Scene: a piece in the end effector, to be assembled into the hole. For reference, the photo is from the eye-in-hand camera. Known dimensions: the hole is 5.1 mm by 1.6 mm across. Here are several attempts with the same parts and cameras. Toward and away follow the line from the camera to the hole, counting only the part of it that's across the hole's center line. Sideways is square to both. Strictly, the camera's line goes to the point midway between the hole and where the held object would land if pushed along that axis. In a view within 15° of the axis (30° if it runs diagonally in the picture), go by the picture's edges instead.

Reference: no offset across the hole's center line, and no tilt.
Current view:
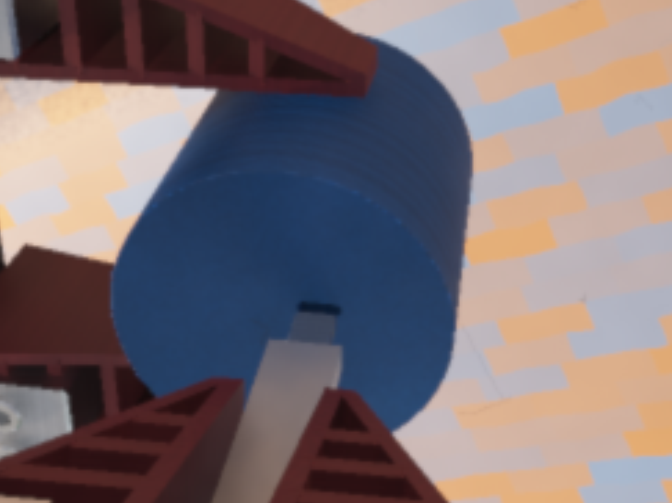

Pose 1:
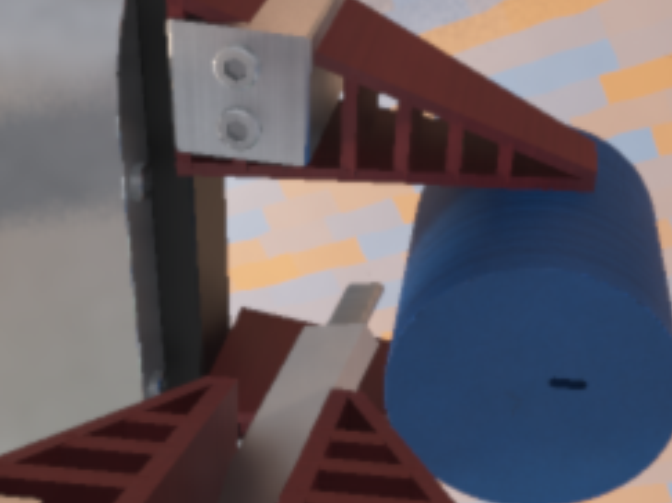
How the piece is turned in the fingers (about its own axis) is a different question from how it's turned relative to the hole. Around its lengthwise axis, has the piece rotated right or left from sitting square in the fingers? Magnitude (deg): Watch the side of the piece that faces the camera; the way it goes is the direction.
Left, 27.2°
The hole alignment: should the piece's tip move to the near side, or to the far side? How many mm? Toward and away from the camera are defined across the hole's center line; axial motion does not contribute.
Far side, 20 mm
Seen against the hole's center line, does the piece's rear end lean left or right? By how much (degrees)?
Left, 14.1°
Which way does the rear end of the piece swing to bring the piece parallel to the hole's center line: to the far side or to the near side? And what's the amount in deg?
Near side, 16.8°
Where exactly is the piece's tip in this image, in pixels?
[366, 286]
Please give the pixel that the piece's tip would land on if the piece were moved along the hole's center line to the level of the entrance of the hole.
[379, 231]
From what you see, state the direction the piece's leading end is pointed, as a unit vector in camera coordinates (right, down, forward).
[0.27, -0.73, 0.63]

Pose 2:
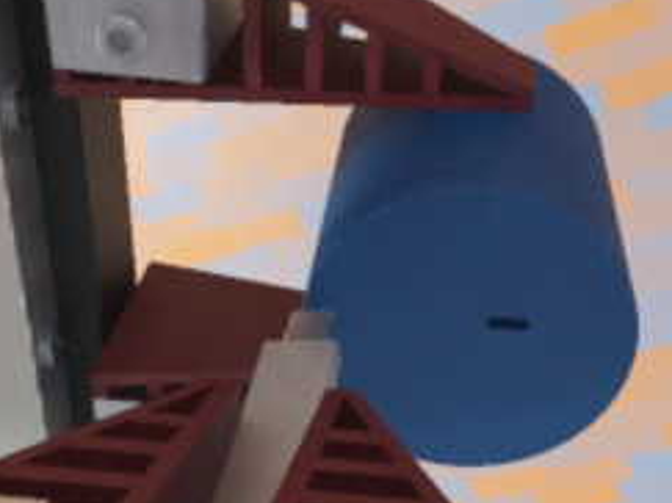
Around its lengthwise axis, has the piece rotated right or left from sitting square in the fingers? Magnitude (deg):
Left, 9.1°
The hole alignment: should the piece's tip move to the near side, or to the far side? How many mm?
0 mm
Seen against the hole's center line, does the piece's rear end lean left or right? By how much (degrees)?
Left, 2.0°
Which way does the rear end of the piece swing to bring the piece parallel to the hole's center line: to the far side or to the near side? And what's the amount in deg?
Near side, 0.9°
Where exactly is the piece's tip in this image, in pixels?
[313, 314]
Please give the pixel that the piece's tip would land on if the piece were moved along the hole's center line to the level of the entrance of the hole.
[314, 307]
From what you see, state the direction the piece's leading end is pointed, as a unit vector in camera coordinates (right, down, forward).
[0.00, -0.57, 0.82]

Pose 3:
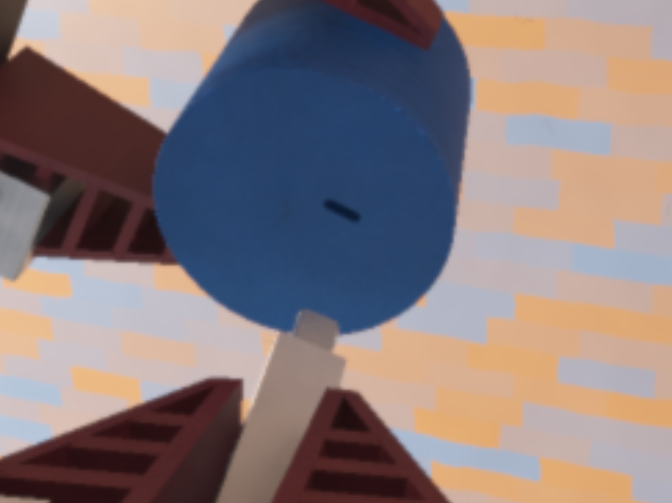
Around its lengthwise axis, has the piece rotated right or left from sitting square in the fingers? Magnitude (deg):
Right, 21.0°
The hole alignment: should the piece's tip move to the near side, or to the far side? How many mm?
0 mm
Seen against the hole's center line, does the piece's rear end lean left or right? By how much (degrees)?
Left, 0.8°
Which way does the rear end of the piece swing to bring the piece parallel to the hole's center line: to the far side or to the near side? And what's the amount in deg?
Far side, 0.1°
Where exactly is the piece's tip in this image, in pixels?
[319, 319]
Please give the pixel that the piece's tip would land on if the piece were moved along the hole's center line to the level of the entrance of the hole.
[350, 215]
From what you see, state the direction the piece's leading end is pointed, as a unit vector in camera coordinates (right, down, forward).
[0.02, -0.55, 0.84]

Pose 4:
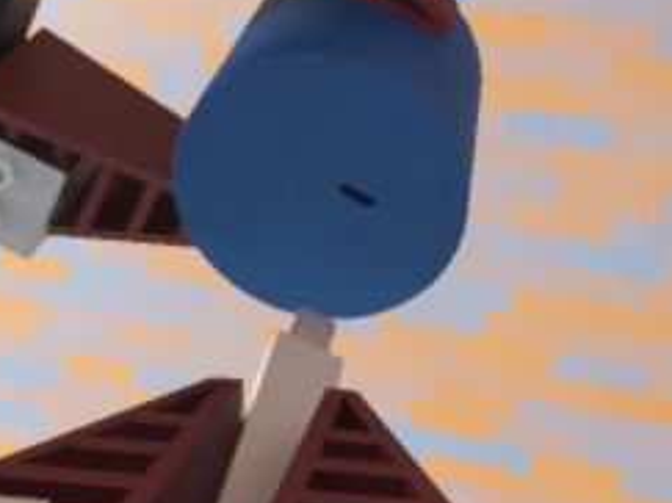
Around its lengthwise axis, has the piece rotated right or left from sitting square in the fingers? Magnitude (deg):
Right, 24.1°
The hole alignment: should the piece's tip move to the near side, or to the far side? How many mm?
Near side, 1 mm
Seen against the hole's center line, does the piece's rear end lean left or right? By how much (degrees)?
0.0°
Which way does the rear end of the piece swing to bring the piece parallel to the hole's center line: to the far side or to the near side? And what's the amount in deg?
0.0°
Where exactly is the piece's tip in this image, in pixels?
[316, 318]
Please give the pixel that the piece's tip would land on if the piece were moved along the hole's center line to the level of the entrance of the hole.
[351, 200]
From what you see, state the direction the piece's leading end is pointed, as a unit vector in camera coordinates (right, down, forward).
[0.01, -0.55, 0.83]

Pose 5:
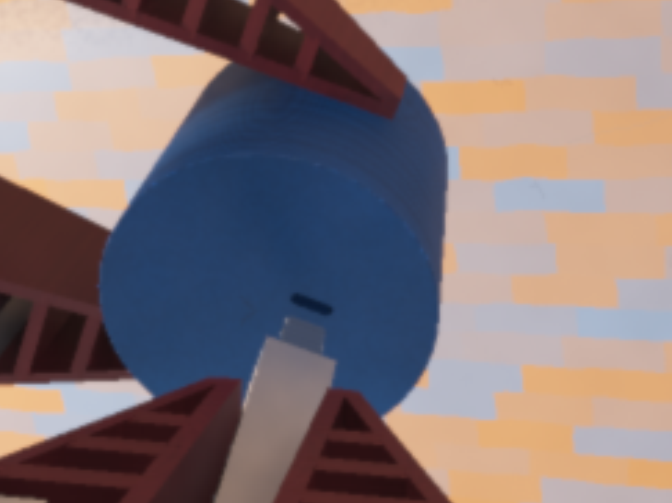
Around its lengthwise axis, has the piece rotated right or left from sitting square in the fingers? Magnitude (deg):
Right, 18.6°
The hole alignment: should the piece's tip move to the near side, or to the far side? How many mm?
0 mm
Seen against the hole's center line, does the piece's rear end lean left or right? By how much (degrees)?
0.0°
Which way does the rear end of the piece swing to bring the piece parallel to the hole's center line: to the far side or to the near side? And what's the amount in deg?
Near side, 0.1°
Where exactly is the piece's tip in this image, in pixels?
[306, 326]
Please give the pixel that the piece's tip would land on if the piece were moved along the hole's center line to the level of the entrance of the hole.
[311, 304]
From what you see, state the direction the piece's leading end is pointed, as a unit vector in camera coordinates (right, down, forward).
[-0.04, -0.50, 0.86]

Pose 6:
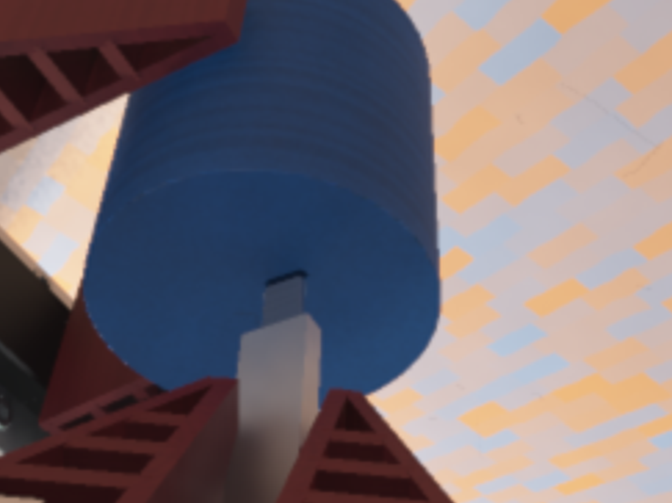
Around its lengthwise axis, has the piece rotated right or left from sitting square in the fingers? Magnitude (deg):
Left, 26.4°
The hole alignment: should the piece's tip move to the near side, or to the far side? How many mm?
0 mm
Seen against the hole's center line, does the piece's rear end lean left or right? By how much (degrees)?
Right, 0.2°
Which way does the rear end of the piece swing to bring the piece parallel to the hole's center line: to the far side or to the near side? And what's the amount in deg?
0.0°
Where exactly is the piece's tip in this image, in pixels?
[285, 285]
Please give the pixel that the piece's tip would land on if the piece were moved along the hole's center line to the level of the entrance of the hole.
[286, 279]
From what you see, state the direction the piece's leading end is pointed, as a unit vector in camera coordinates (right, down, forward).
[-0.09, -0.73, 0.68]

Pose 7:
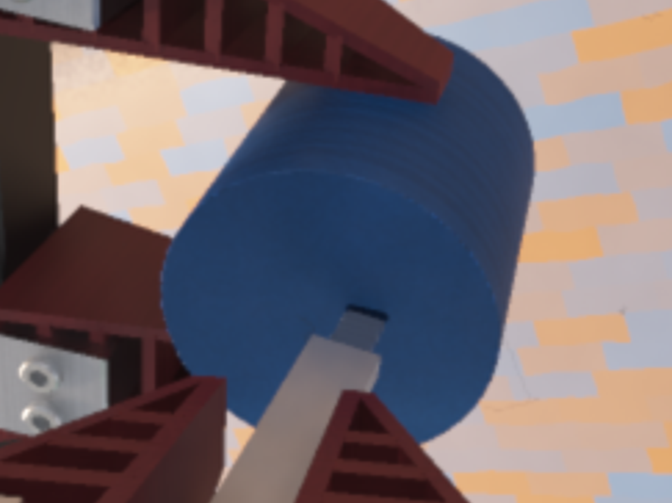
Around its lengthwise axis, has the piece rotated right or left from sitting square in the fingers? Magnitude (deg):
Right, 7.1°
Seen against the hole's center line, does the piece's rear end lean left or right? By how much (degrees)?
Left, 4.9°
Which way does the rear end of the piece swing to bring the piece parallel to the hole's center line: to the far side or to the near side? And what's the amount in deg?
Near side, 2.3°
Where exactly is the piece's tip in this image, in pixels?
[365, 319]
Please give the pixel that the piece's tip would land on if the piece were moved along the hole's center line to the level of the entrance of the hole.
[367, 313]
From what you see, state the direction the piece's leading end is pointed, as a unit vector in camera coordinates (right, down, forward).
[0.19, -0.55, 0.81]
